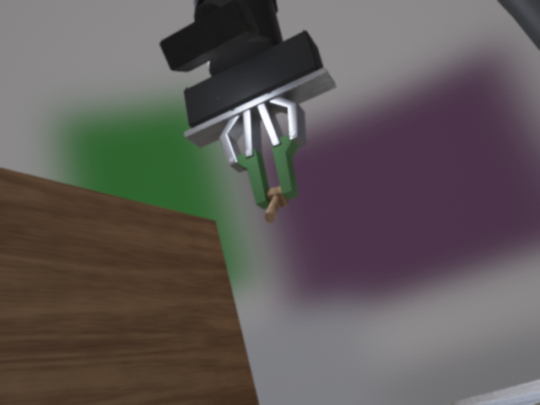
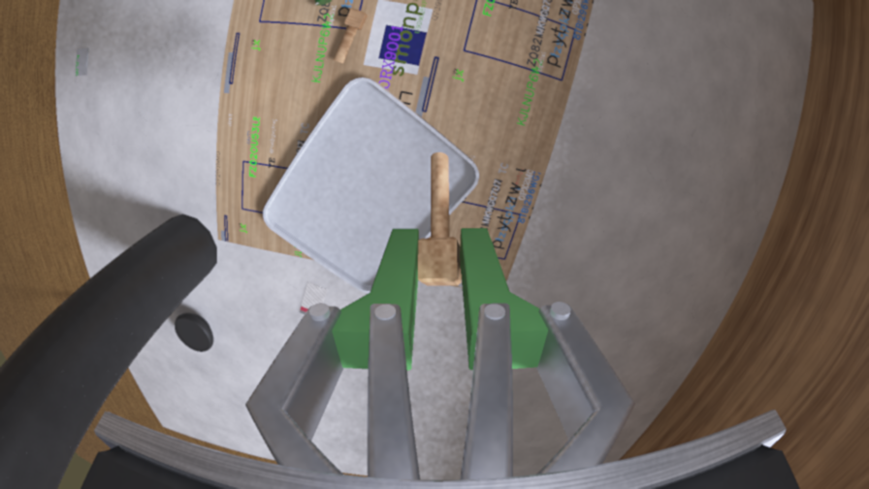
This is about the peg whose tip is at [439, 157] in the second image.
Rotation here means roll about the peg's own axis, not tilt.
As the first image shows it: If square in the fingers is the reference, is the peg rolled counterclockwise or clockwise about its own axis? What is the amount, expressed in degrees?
Clockwise, 9°
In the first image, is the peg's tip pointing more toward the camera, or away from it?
Toward
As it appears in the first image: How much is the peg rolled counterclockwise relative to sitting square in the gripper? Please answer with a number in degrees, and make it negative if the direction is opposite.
-9
